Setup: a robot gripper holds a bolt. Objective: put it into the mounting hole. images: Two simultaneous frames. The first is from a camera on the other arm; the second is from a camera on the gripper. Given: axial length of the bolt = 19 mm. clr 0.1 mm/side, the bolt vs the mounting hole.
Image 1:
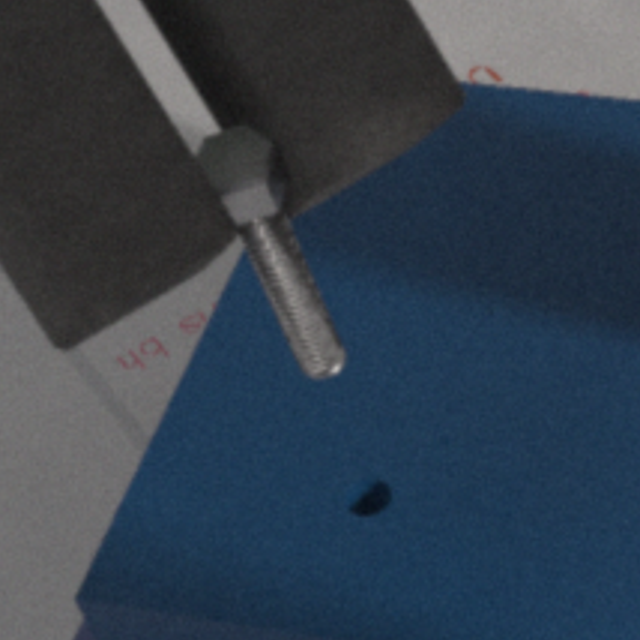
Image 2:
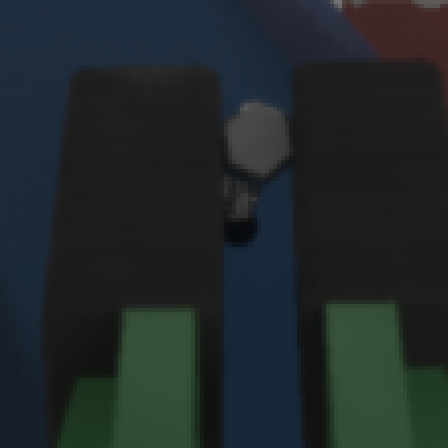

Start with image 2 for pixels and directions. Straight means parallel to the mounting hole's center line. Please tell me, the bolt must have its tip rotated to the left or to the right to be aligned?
To the right.

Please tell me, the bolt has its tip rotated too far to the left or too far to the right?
Too far to the left.

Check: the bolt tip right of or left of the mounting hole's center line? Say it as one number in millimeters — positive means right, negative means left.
0

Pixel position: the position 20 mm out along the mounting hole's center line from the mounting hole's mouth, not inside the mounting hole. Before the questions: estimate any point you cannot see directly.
(234, 188)

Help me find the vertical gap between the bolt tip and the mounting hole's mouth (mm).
14

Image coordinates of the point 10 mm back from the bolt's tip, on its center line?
(247, 169)

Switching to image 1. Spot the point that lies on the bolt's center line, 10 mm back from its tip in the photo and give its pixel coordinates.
(277, 258)

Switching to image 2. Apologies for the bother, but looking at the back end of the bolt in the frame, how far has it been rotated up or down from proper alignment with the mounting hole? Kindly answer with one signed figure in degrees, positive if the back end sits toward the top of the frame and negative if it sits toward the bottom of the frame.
+3.6°

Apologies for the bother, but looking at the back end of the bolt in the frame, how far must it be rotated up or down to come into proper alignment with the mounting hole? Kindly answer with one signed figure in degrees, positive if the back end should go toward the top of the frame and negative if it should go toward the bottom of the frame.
-3.6°

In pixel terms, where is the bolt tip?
(236, 200)

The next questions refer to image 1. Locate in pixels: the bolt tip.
(322, 359)

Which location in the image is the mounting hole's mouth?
(368, 497)

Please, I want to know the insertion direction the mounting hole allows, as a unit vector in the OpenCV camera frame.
[0.09, 0.58, 0.81]

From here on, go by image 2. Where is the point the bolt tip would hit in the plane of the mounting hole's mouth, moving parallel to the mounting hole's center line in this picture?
(238, 225)

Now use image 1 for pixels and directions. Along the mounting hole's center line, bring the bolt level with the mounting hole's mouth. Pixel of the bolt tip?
(368, 498)

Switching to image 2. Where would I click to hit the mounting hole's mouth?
(238, 226)

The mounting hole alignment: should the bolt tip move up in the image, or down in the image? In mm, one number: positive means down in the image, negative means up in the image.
0

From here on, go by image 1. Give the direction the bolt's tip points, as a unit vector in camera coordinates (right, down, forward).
[0.12, 0.49, 0.87]

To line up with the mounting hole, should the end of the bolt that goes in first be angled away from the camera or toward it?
toward

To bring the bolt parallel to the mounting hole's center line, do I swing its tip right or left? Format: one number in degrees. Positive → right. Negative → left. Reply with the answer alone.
-3.7

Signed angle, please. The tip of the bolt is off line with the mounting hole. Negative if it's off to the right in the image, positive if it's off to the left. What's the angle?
-3.7°
